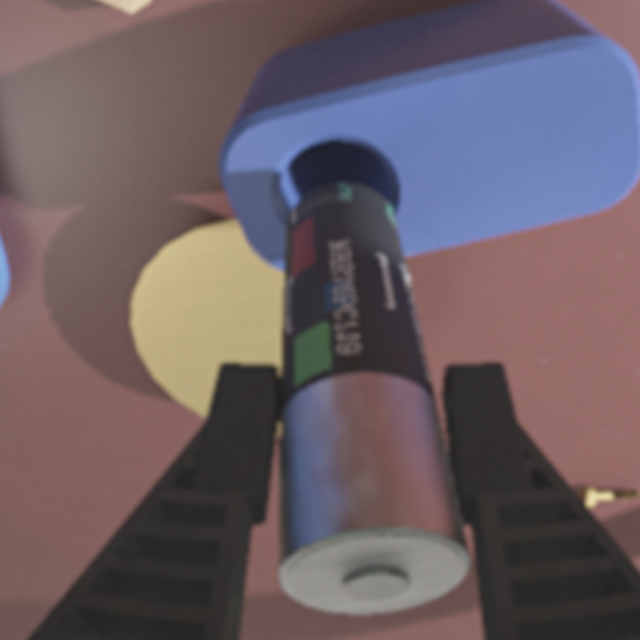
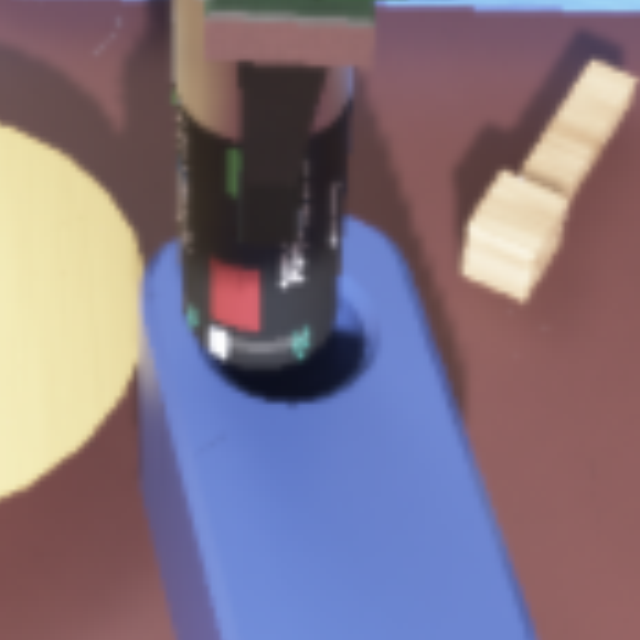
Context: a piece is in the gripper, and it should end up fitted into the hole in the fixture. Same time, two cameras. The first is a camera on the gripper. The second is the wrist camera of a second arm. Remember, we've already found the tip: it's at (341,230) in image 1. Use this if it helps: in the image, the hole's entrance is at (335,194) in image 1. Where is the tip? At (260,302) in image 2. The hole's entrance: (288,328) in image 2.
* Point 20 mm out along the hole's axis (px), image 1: (331,250)
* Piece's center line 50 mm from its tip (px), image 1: (361,441)
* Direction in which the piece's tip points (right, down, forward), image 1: [-0.08, -0.49, 0.87]
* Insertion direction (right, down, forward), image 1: [0.00, -0.47, 0.88]
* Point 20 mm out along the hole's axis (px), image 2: (296,234)
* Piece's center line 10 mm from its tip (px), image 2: (261,260)
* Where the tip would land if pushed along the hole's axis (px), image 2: (258,334)
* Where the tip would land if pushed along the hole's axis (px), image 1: (342,212)

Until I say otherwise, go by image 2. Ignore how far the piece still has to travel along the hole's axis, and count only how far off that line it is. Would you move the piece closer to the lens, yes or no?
No

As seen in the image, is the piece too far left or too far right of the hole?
Too far left

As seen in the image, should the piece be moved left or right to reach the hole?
Right

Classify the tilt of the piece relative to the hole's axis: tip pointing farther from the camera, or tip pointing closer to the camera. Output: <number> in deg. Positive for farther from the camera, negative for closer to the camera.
4

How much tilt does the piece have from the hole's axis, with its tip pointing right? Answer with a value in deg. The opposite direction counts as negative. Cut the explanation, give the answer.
2
